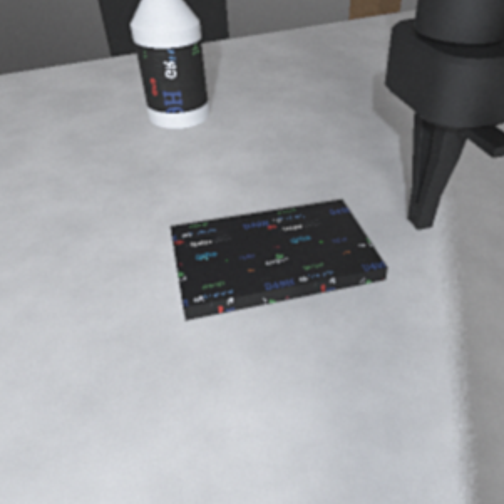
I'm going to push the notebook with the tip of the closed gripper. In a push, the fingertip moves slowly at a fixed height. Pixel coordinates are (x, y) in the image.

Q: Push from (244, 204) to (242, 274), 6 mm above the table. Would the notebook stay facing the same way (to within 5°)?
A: No.
